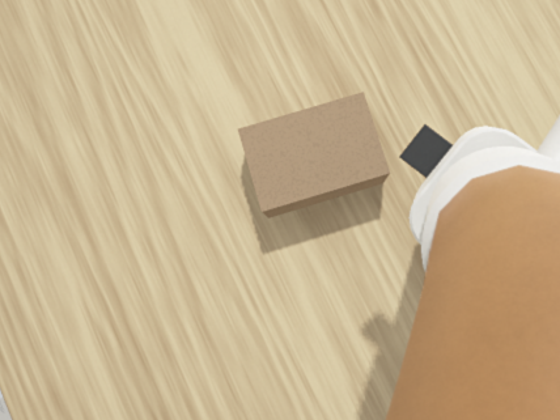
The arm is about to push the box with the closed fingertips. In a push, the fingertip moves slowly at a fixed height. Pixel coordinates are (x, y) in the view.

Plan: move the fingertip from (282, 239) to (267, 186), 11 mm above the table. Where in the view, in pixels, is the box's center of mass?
(314, 157)

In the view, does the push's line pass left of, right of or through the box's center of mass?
Left of it

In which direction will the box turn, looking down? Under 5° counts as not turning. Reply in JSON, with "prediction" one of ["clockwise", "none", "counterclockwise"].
{"prediction": "clockwise"}
